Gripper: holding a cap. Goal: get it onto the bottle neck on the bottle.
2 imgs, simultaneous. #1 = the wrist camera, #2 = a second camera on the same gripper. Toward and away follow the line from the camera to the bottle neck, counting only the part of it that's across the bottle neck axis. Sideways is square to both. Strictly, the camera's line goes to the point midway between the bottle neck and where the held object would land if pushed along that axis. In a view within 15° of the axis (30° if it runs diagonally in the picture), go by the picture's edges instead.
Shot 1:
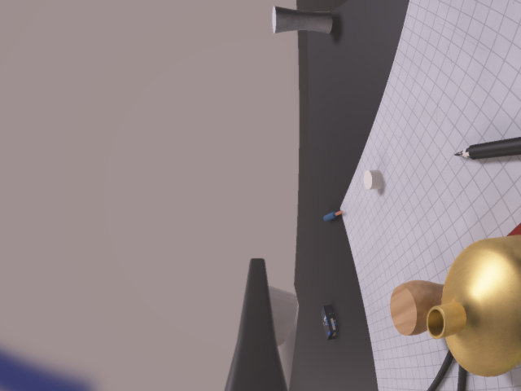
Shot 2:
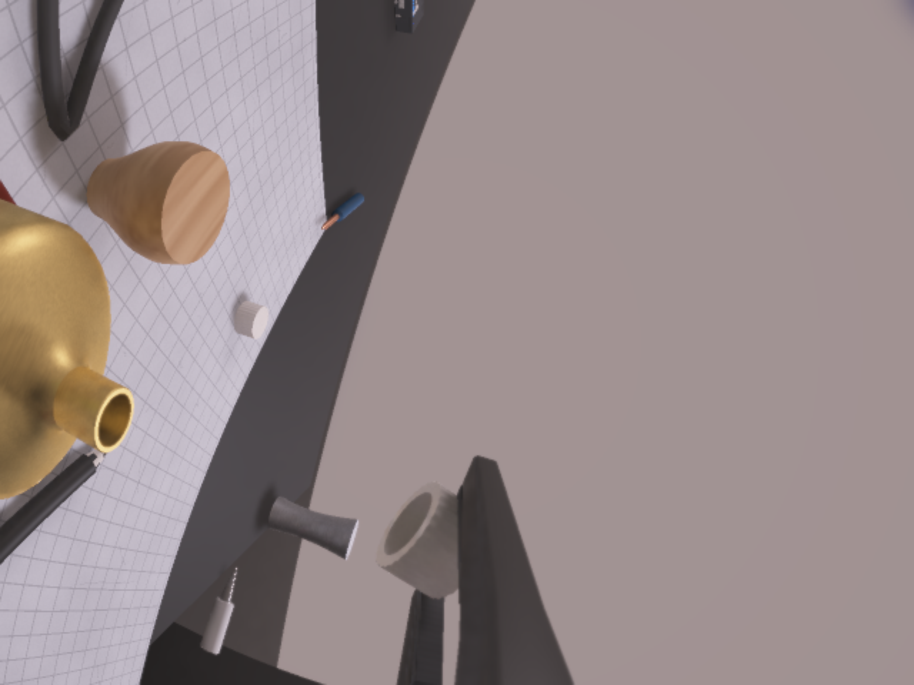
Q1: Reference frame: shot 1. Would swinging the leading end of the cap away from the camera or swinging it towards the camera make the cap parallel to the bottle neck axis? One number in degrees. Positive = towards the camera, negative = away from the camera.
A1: 15
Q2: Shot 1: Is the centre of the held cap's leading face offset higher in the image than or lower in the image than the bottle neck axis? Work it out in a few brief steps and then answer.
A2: Leading end at (284, 319), bottle neck at (435, 322)
Gap along the axis ≈ 55.1 mm
Pushed straight on, it lands at (427, 306)
Its miss has a component of 17.8 px up in the image
Scale that way ≈ 2.59 px/mm
Offset = 17.8 / 2.59 = 6.9 mm
Answer: Higher
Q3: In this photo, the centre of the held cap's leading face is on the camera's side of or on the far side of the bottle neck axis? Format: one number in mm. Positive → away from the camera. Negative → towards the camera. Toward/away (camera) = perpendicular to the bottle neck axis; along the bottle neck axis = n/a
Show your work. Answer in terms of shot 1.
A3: Shot 1: leading end at (284, 319), bottle neck at (435, 322)
Shot 2: leading end at (407, 523), bottle neck at (115, 420)
Let g be the gap along the axis, d the offset away from shot 1's camera, and s the offset downward in shot 1
s ≈ -6.9 mm
In shot 1 it looks 46.5 mm out along the axis: 0.8 g + 0.6 d + 0.02 s = 46.5
In shot 2 it looks -2.6 mm across the axis (down is positive): -0.98 d - 0.2 s = -2.6
Solving: g = 55.3 mm, d = 4.1 mm
Answer: 4.1
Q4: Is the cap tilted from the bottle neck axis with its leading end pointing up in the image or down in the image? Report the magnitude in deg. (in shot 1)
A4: Down, 15°
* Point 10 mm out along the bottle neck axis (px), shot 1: (413, 327)
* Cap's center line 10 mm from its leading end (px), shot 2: (449, 551)
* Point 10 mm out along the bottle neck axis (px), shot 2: (158, 442)
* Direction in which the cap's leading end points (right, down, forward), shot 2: [-0.75, -0.64, -0.16]
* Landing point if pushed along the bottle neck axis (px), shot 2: (137, 417)
